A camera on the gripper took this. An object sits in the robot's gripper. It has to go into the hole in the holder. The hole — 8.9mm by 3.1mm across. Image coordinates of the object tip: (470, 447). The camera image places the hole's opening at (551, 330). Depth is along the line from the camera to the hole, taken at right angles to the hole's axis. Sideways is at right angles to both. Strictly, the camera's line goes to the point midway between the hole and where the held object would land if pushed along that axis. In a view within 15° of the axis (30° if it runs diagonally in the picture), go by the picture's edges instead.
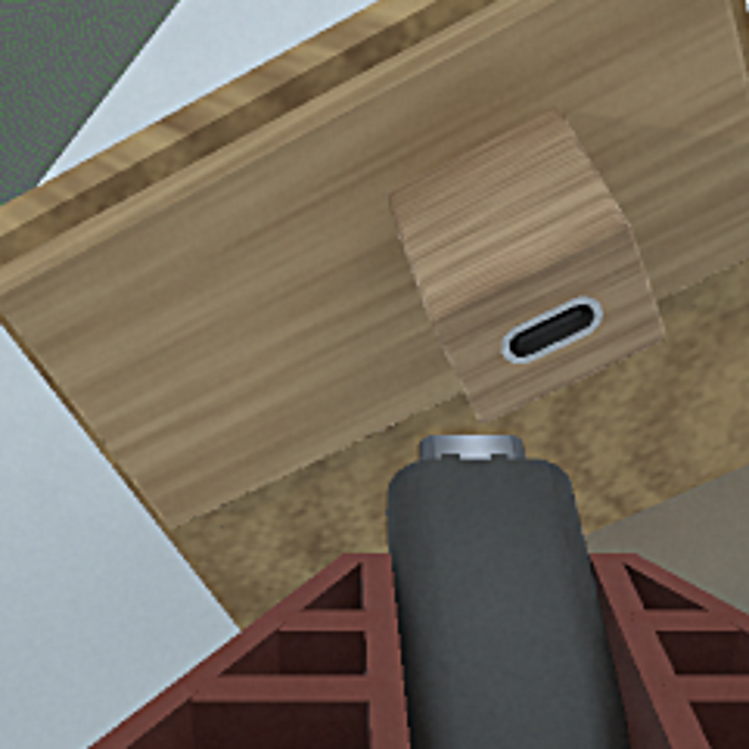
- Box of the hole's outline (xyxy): [509, 303, 594, 357]
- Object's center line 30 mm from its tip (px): (508, 715)
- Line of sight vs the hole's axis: 37°
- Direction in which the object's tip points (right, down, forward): [0.00, -0.66, 0.75]
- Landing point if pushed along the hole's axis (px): (401, 253)
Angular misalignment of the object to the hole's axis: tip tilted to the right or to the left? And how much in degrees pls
Right, 6°
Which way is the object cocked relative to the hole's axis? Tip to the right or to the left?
Right
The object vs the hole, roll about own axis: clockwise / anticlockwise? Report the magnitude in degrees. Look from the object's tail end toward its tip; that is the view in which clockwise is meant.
Clockwise, 25°
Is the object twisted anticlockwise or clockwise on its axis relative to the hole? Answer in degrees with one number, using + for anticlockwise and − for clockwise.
-25
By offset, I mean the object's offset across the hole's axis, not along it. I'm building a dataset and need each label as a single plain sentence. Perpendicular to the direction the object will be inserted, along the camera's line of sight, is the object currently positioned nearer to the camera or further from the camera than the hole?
It is positioned nearer to the camera.
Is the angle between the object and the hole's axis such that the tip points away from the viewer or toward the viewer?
Away
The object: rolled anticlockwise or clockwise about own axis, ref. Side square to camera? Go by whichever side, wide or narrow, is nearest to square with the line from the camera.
Clockwise
